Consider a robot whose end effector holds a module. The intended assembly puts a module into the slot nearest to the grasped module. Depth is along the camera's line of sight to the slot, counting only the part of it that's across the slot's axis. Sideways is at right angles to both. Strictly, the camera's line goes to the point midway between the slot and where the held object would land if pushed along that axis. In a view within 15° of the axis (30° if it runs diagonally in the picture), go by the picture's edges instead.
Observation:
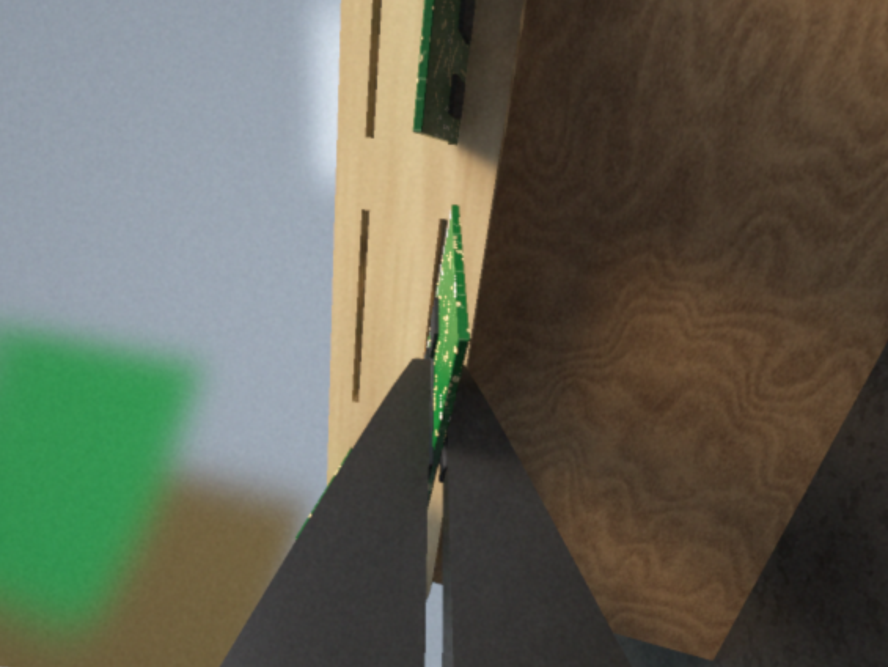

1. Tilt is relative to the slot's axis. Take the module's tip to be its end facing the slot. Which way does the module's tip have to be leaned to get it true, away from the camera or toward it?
Away
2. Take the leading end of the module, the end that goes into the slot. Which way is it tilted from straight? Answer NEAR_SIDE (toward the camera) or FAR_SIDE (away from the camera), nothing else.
NEAR_SIDE
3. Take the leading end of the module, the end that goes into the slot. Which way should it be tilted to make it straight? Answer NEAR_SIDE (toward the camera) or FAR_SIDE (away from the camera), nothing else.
FAR_SIDE
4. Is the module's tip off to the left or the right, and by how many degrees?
The left, 17°
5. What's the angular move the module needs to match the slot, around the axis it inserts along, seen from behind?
3 degrees counterclockwise
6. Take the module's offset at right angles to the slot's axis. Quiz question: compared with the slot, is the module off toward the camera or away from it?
Toward it
